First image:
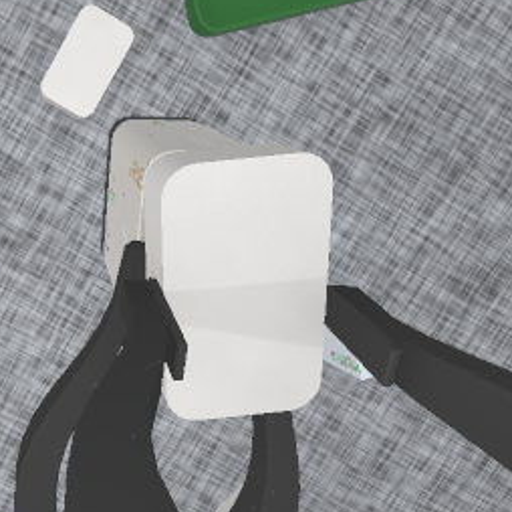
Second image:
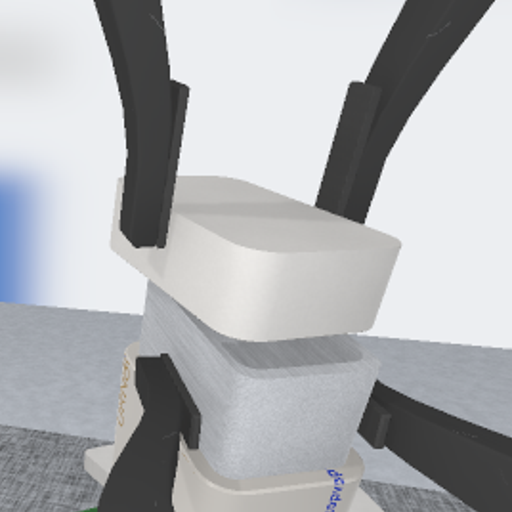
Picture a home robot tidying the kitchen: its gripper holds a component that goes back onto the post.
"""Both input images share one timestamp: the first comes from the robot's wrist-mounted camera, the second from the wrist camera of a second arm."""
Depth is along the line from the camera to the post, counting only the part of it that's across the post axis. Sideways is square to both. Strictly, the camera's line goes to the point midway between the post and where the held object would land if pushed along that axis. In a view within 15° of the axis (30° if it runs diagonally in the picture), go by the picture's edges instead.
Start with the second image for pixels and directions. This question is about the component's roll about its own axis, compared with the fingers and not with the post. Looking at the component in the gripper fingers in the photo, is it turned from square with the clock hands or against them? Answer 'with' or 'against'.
against
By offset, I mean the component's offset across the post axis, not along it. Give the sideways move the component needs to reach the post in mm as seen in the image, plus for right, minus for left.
+7 mm
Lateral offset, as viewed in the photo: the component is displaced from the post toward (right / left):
Left
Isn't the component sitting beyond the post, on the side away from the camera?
Yes
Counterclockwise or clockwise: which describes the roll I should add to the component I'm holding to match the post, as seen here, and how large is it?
Clockwise, 7°.
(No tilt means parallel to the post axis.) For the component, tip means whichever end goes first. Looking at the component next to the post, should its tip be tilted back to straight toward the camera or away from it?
Its tip should be tilted back away from the camera.
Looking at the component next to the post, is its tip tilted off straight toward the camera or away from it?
Its tip is tilted off toward the camera.
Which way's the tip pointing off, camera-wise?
Toward the camera.
